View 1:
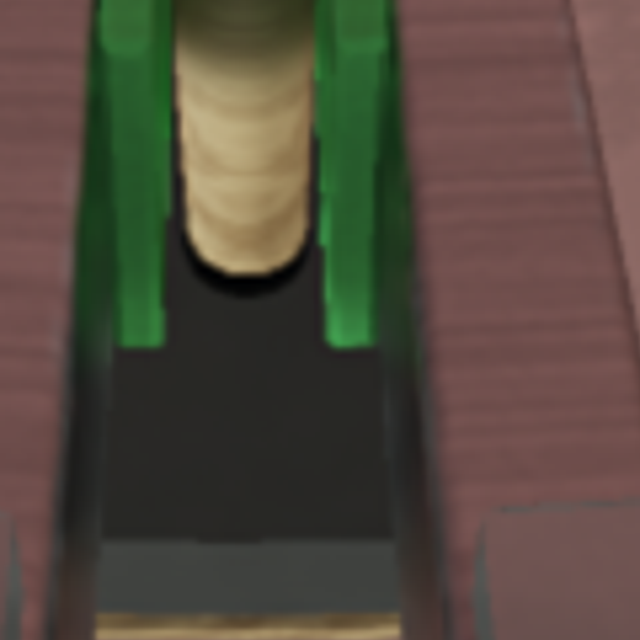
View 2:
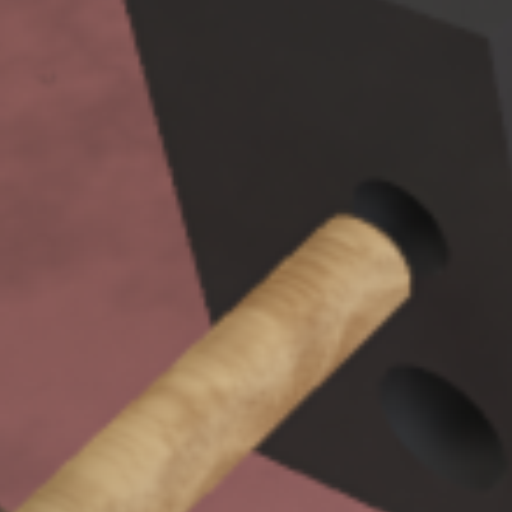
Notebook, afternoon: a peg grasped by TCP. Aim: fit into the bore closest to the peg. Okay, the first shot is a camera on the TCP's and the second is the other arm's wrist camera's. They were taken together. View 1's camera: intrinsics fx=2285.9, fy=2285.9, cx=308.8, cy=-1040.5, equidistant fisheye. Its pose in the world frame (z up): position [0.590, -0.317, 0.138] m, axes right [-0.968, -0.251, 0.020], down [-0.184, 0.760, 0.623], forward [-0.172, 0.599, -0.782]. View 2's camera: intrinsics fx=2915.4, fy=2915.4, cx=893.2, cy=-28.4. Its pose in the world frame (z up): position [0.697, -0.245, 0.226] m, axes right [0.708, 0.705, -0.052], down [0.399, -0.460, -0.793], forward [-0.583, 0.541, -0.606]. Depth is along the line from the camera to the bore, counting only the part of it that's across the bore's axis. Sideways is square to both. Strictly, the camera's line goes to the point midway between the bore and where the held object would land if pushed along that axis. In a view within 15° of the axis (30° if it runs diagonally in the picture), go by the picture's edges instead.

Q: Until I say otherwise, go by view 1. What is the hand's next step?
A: It's lined up and straight, so guide it straight in.

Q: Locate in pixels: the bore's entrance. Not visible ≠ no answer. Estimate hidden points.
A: (246, 240)

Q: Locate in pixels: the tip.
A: (247, 222)

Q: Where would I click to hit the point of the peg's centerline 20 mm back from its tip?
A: (245, 115)

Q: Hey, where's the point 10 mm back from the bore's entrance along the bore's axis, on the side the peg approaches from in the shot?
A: (245, 192)

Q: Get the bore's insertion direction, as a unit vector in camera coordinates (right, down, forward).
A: [-0.02, 0.78, 0.62]

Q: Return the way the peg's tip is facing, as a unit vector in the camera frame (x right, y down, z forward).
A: [-0.02, 0.78, 0.62]

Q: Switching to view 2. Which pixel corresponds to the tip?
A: (370, 256)

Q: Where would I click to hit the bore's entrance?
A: (400, 228)

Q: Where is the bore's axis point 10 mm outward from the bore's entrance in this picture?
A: (311, 312)

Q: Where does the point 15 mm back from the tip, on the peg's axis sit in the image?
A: (233, 387)

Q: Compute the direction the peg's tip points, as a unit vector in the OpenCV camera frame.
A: [0.52, -0.54, 0.66]

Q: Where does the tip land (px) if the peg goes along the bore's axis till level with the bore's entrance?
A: (399, 229)

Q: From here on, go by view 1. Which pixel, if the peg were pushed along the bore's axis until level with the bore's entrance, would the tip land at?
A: (247, 237)
